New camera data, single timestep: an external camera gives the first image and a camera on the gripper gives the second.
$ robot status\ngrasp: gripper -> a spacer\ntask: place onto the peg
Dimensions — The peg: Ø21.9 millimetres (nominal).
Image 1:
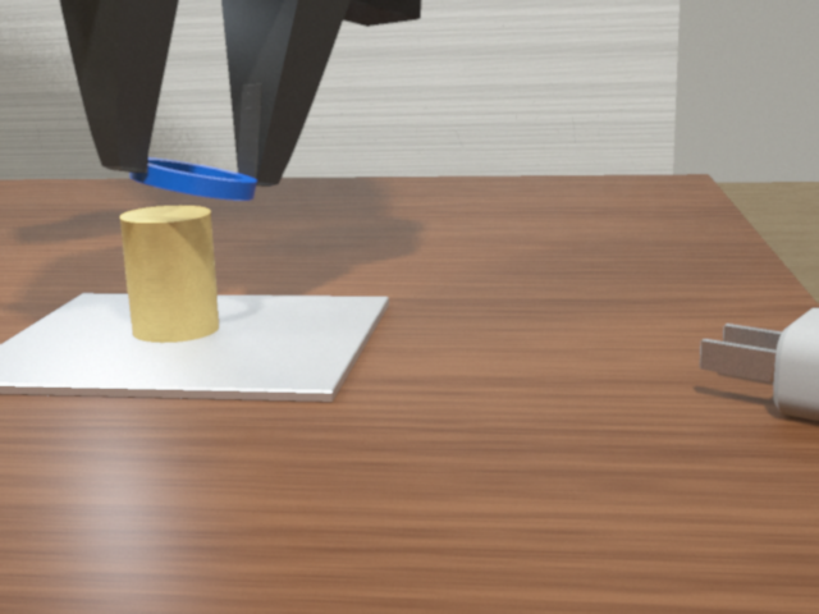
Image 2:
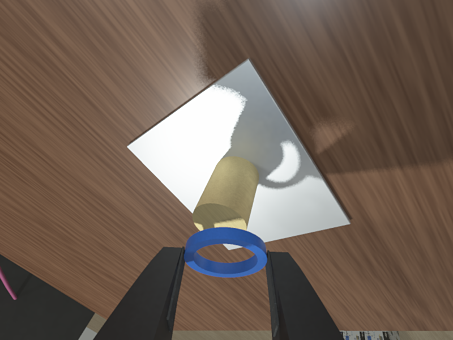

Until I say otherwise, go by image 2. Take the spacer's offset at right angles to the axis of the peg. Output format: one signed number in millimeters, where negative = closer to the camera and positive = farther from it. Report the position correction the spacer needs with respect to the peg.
-5

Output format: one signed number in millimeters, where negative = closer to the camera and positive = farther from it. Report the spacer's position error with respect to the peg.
5

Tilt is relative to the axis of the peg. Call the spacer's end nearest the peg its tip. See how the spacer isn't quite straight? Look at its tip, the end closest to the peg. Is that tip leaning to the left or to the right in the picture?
Left

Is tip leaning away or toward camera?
toward

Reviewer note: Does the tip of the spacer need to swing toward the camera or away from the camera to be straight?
The tip needs to swing 2° away from the camera.

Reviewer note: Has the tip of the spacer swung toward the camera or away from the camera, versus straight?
The tip has swung 2° toward the camera.

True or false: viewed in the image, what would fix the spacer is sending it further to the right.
False
